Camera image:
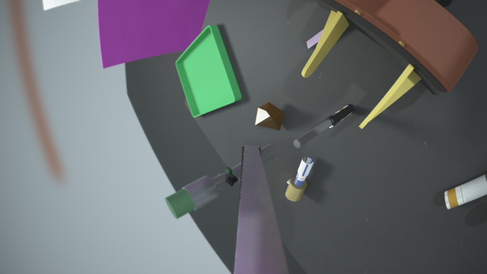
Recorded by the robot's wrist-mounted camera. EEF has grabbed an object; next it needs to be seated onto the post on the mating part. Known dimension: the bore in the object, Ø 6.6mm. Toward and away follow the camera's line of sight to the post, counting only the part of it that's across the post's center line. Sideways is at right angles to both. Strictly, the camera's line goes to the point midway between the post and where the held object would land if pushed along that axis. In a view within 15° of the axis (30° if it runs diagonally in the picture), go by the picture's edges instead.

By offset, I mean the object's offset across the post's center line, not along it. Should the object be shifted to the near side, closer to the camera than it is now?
Yes
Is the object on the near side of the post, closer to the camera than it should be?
No
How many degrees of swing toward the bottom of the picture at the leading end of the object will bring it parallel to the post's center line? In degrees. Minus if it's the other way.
0.4
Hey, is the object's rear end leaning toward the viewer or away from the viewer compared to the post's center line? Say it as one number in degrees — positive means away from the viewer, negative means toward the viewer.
0.6
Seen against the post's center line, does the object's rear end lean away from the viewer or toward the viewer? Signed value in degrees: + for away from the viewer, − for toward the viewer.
0.6
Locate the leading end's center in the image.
(273,150)
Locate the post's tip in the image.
(296,144)
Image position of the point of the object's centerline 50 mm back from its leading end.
(213,184)
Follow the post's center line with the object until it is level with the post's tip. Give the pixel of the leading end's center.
(282,144)
